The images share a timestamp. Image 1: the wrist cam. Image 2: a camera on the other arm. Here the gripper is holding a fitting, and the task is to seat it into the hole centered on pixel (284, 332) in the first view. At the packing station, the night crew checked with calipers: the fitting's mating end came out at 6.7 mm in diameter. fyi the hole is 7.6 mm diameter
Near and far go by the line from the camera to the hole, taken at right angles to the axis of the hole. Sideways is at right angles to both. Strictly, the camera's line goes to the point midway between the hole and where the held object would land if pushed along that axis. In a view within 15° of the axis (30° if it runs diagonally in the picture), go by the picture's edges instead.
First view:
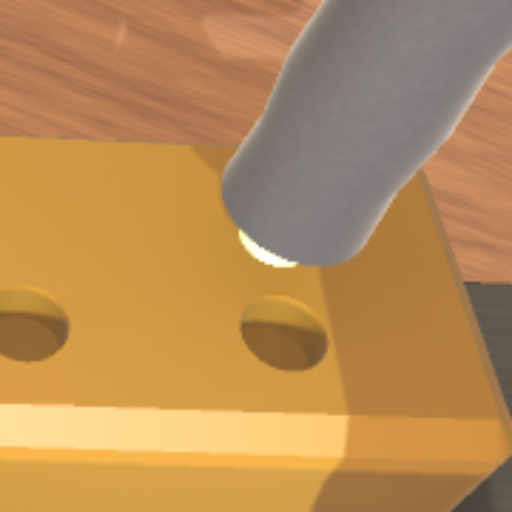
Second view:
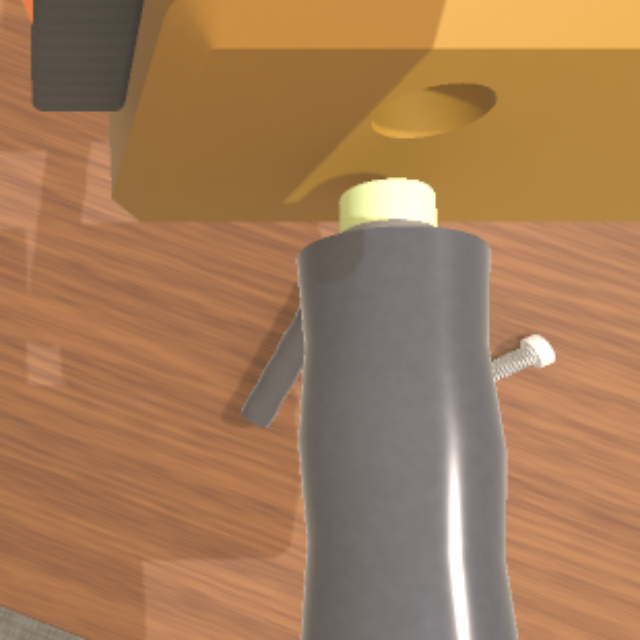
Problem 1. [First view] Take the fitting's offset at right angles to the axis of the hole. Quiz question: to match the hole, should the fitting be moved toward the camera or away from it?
Toward it
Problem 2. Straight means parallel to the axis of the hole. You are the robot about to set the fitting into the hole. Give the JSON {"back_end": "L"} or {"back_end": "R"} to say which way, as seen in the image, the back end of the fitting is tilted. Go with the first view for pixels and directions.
{"back_end": "R"}
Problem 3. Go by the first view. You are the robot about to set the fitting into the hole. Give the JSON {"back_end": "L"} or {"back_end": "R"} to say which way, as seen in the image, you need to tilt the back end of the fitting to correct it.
{"back_end": "L"}
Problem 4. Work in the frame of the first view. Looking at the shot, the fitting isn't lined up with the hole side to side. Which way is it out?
Left
